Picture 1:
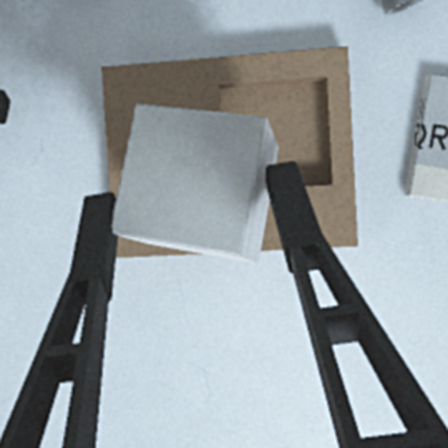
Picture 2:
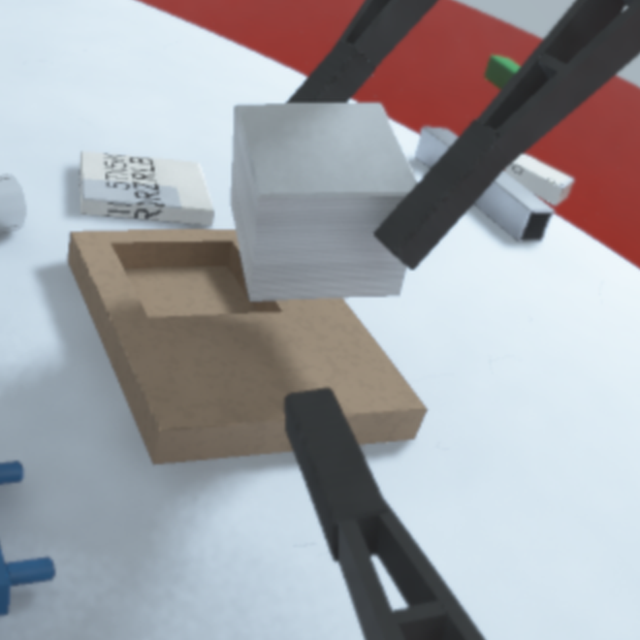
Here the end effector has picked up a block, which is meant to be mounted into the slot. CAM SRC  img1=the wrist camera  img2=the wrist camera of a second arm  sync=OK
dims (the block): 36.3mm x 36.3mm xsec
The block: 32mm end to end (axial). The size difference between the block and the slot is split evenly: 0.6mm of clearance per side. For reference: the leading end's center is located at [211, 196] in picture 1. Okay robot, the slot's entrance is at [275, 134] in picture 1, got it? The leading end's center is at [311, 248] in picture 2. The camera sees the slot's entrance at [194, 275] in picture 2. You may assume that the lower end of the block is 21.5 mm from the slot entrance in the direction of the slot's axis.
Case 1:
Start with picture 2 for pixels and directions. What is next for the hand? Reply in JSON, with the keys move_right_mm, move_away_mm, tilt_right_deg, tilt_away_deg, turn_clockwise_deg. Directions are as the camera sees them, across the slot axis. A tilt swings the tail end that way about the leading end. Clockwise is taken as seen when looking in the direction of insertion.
{"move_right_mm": -28.0, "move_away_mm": 10.2, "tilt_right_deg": 6, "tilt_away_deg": 14, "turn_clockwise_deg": -13}

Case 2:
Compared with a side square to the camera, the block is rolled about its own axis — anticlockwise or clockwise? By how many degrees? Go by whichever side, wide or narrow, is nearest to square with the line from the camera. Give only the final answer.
anticlockwise, 16.3 degrees

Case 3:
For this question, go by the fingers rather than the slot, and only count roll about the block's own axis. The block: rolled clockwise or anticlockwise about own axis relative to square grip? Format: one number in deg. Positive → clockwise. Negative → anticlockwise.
19.8
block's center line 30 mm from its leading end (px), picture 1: [187, 177]
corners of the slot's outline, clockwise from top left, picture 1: [218, 85], [327, 76], [332, 185], [224, 191]
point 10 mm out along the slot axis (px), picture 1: [277, 132]
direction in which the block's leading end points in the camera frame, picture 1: [0.27, 0.17, 0.95]
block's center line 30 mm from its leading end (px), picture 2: [324, 150]
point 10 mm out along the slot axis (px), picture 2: [200, 243]
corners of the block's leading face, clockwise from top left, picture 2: [232, 206], [362, 203], [395, 296], [252, 301]
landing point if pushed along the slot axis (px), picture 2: [291, 320]
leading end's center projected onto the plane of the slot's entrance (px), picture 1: [214, 194]
